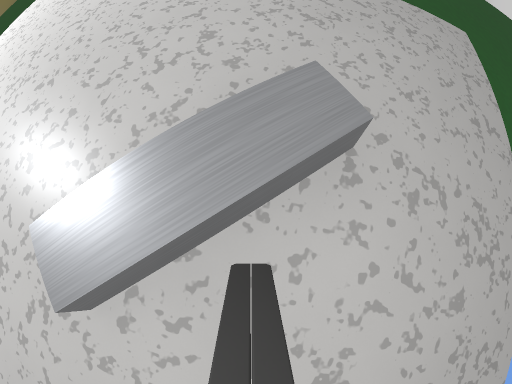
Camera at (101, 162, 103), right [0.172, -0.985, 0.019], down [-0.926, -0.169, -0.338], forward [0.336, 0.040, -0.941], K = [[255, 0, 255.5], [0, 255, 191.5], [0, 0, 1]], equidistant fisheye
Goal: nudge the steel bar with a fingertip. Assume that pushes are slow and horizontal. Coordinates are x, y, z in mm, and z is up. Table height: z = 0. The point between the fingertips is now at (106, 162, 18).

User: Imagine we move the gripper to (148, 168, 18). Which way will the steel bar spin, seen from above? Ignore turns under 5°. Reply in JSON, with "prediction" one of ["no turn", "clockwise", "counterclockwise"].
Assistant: {"prediction": "counterclockwise"}
